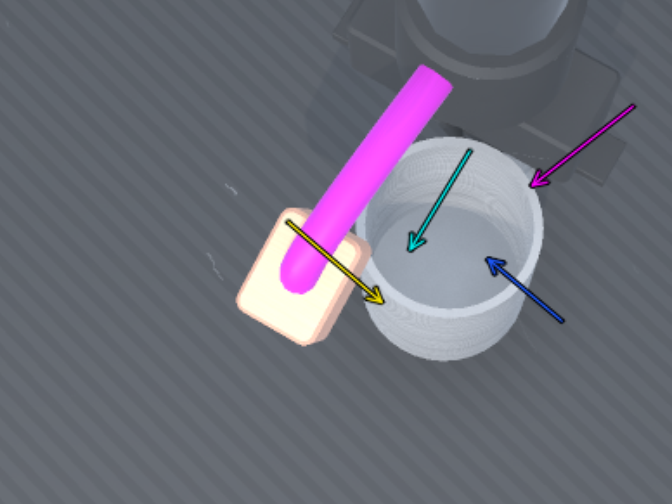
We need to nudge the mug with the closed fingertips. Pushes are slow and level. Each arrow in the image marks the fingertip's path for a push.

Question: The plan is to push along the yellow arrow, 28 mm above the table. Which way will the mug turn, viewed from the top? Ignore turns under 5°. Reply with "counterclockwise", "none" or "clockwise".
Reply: counterclockwise
